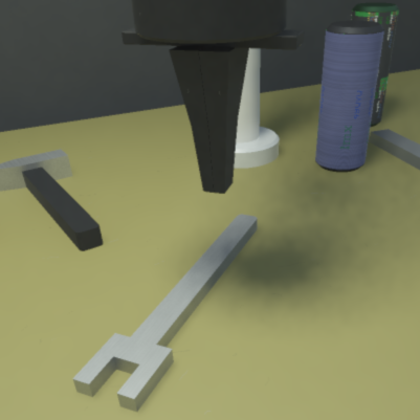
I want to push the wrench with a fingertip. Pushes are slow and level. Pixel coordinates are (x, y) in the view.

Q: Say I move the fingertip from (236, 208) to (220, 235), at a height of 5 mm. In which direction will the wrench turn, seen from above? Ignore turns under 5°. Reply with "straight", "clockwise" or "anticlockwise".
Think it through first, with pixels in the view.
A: In the view, it goes mostly down.
The center of mass is at (186, 295).
The push's line passes through the center of mass.
Pushing down, through the center of mass, slides it with almost no turn.
Answer: straight
